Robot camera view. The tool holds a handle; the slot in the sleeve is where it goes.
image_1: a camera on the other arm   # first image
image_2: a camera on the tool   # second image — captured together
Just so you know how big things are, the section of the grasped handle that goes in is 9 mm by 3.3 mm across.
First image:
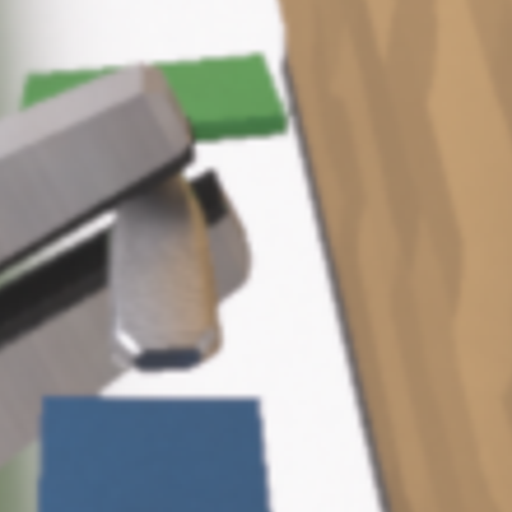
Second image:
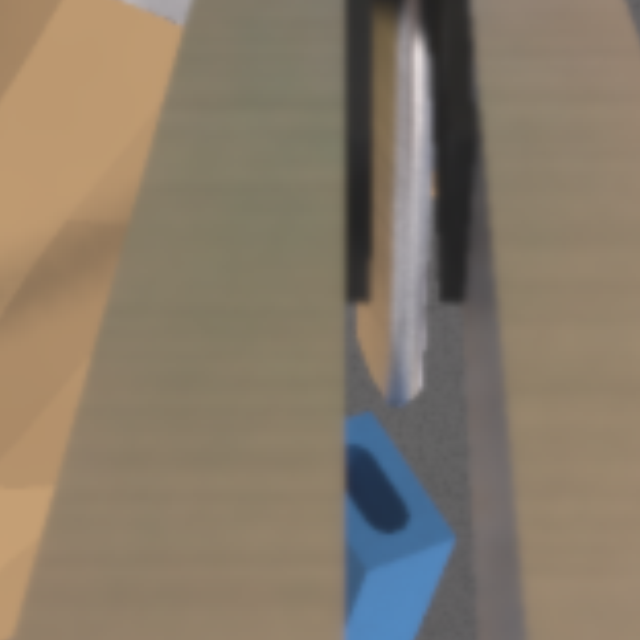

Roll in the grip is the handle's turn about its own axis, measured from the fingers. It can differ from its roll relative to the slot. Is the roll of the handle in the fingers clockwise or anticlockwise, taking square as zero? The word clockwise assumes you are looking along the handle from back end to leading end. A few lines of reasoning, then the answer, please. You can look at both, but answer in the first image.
Across its leading end, its midline runs from (133, 363) to (203, 357)
Square in the fingers, that would run from (137, 377) to (199, 343)
So it's rolled about 24° anticlockwise
Final answer: anticlockwise
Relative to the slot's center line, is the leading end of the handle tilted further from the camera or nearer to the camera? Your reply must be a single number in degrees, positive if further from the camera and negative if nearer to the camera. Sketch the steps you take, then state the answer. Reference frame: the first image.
Leading end at (168, 360)
50 mm back along its center line: (156, 203)
If it were straight, that would be at (155, 71)
The difference has a component of 123.9 px further from the camera
At about 9.66 px/mm, that's 123.9 / 9.66 = 12.8 mm
Its back end leans asin(12.8 / 50) = 15° that way, so its leading end points nearer to the camera
Final answer: -15
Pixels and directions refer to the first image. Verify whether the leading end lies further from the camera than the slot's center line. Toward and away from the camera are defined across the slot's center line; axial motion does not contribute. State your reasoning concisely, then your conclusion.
The first image: leading end at (168, 360), slot at (150, 452)
The second image: leading end at (388, 382), slot at (369, 487)
Let g be the gap along the axis, d the offset away from the first image's camera, and s the offset to the right in the first image
s ≈ 1.6 mm
In the first image it looks 6.9 mm out along the axis: 0.57 g - 0.82 d + 0.01 s = 6.9
In the second image it looks -1.6 mm across the axis (right is positive): -0.71 d - 0.7 s = -1.6
Solving: g = 13.0 mm, d = 0.7 mm
Final answer: yes
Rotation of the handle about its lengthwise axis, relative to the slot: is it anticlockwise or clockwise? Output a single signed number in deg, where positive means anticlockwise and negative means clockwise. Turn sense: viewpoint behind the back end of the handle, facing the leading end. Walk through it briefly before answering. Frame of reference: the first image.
Across its leading end, its midline runs from (133, 363) to (203, 357)
Matched to the slot, that would run from (133, 360) to (203, 360)
So it's rolled about 5° clockwise
Final answer: -5
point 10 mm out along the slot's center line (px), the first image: (148, 375)
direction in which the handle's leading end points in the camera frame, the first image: [-0.01, 0.45, -0.90]
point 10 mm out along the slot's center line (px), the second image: (395, 417)
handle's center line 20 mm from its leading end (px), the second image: (391, 242)
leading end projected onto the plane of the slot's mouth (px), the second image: (354, 476)
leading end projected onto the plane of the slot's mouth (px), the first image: (172, 459)
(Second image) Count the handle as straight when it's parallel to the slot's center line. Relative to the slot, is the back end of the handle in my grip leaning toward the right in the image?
No
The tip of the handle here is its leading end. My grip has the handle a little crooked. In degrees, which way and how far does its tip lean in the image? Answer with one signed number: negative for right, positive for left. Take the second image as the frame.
-10°
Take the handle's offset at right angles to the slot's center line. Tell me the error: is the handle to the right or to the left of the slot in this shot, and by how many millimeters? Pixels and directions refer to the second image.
To the left, 1.6 millimeters
